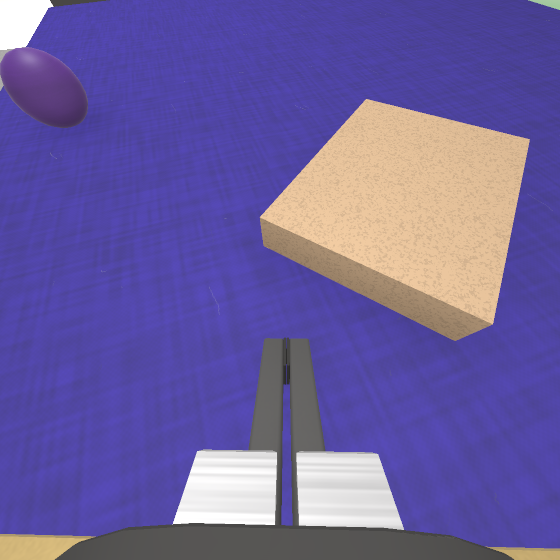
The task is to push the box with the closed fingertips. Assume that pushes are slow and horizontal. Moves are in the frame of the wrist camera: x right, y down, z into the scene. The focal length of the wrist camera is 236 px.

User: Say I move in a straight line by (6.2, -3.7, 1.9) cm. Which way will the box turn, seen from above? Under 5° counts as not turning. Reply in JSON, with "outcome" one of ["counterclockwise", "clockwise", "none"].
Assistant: {"outcome": "counterclockwise"}
